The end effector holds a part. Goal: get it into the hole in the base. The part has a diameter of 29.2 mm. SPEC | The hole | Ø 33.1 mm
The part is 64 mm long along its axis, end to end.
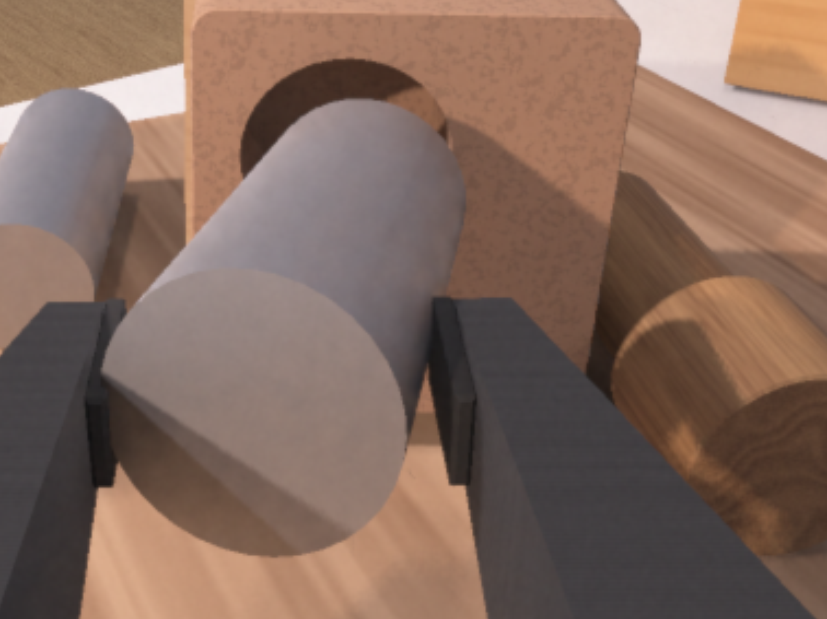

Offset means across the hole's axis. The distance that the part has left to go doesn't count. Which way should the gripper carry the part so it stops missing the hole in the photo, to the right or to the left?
It should carry it to the left.
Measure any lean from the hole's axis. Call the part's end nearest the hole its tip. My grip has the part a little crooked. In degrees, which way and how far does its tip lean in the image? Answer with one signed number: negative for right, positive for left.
-12°
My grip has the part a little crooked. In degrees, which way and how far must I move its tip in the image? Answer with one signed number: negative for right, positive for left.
12°
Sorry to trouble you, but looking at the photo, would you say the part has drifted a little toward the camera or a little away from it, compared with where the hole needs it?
toward
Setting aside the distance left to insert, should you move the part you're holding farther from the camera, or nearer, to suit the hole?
Farther
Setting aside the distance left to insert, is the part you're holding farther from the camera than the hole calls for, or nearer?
Nearer
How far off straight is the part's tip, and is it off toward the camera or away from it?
12°, away from the camera
